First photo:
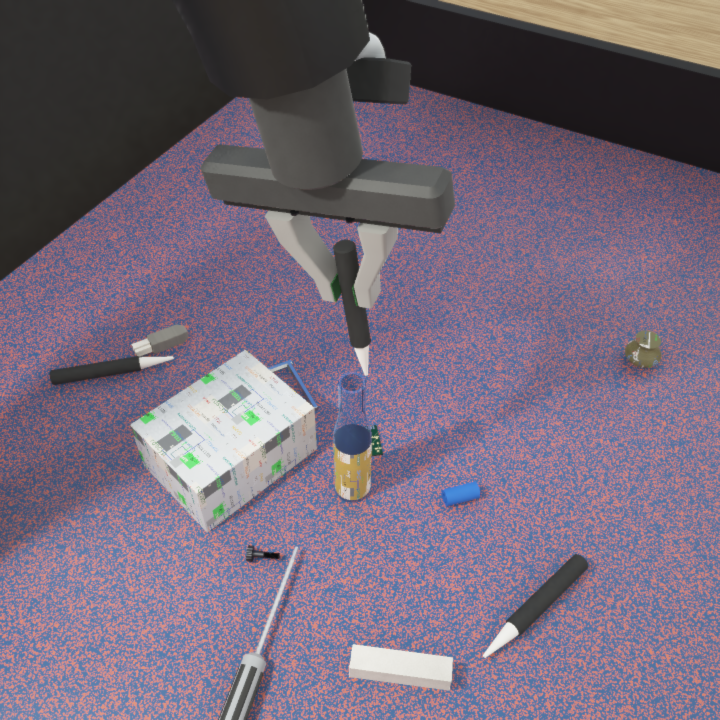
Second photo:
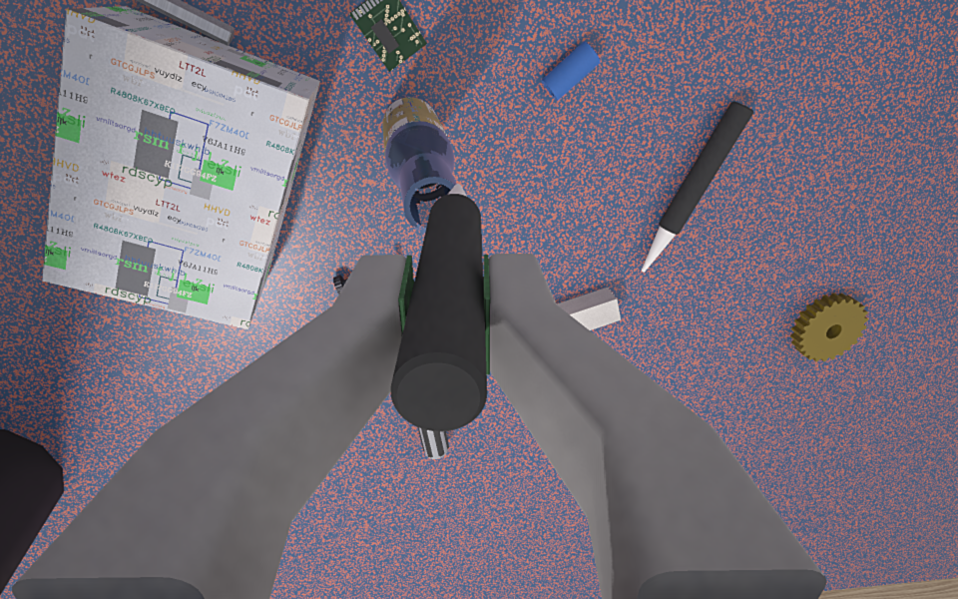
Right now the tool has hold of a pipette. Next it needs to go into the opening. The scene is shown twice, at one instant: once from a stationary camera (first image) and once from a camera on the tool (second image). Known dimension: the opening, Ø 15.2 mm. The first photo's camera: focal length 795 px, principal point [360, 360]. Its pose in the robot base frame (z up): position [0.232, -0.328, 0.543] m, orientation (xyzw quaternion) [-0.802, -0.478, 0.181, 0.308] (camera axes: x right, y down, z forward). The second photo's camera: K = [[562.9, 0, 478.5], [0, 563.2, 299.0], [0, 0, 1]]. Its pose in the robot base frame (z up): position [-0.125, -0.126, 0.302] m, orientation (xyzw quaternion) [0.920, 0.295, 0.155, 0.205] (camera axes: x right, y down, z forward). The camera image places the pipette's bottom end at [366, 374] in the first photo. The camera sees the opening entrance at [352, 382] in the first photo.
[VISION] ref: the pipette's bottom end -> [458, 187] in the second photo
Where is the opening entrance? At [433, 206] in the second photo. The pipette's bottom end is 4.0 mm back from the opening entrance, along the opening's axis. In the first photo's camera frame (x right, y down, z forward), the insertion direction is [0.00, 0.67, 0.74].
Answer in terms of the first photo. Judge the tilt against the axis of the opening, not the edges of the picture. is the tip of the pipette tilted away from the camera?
no
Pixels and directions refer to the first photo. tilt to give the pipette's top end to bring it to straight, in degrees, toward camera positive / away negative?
+5.1°
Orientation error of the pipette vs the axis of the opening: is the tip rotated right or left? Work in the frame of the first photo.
Right
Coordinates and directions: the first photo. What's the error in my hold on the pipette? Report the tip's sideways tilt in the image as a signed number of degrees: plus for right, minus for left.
7.6°
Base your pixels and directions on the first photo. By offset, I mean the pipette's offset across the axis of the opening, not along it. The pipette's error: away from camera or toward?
Away from the camera.
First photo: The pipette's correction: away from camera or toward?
Toward the camera.
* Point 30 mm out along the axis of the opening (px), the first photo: [352, 352]
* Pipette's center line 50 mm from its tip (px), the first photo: [356, 318]
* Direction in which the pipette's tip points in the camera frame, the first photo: [0.13, 0.73, 0.68]
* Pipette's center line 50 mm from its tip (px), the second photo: [452, 246]
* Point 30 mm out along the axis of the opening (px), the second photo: [444, 242]
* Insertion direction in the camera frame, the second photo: [-0.16, -0.47, 0.87]
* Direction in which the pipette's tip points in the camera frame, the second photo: [-0.01, -0.45, 0.89]
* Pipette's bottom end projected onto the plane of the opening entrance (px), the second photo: [456, 183]
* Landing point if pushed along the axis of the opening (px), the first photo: [366, 378]
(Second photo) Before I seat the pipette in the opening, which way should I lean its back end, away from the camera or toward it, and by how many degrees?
Away from the camera, by 4.3 degrees.
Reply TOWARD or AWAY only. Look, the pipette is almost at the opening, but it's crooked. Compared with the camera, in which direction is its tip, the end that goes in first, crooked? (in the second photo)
AWAY
